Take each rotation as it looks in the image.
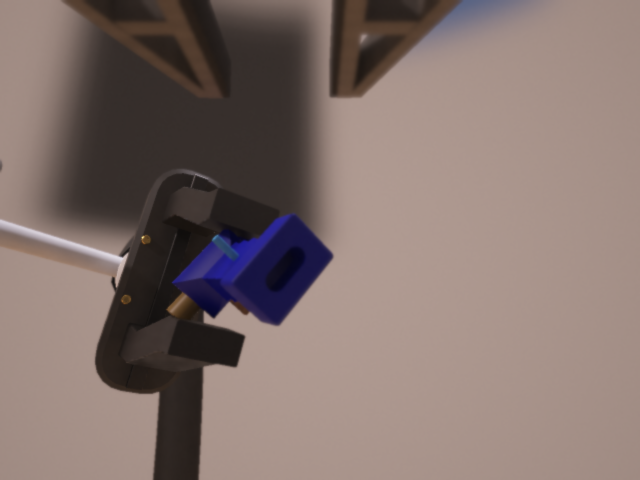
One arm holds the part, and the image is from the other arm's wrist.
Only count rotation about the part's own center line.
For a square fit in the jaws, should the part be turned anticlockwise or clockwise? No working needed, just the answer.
anticlockwise
